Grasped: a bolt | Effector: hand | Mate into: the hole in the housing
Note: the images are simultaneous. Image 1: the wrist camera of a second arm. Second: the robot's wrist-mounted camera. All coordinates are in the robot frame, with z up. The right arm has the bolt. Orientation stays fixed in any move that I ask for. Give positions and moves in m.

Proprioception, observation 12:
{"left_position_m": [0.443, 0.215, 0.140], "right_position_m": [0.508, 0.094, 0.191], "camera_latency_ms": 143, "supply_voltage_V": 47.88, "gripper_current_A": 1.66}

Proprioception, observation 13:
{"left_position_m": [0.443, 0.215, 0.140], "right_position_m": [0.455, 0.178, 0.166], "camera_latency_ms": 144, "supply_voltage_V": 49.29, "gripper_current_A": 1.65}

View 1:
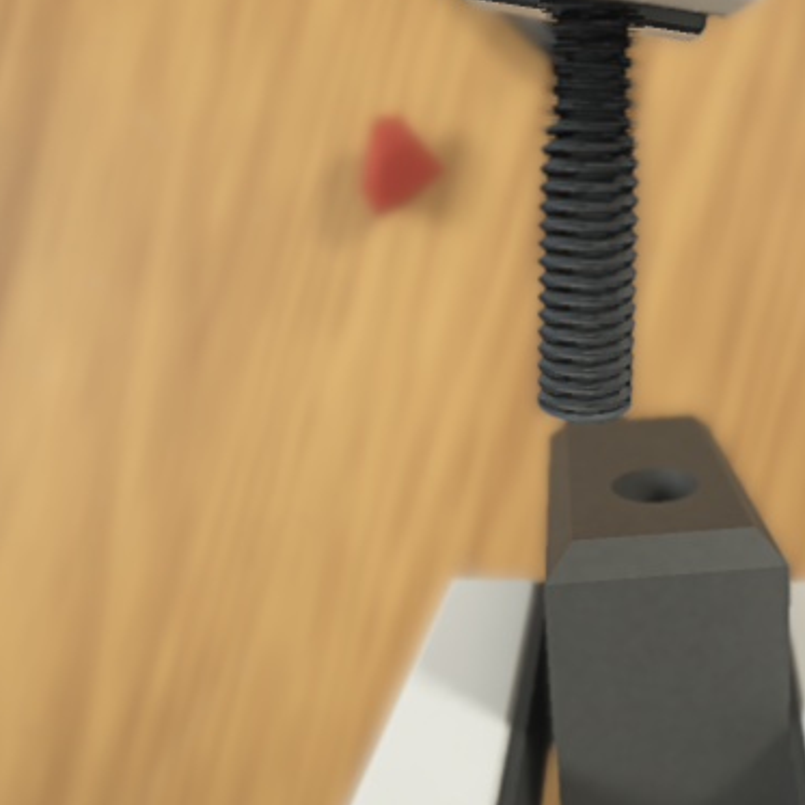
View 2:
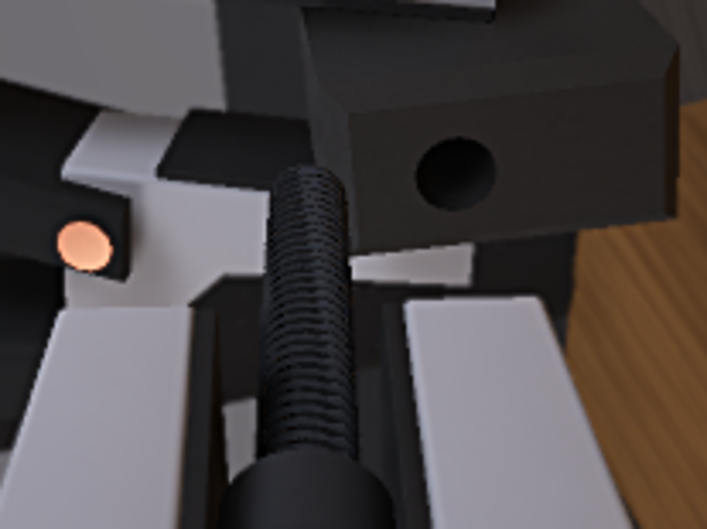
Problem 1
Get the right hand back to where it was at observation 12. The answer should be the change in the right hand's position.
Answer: [0.053, -0.084, 0.025]

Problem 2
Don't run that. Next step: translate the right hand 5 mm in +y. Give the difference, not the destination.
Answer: [0.000, 0.005, 0.000]
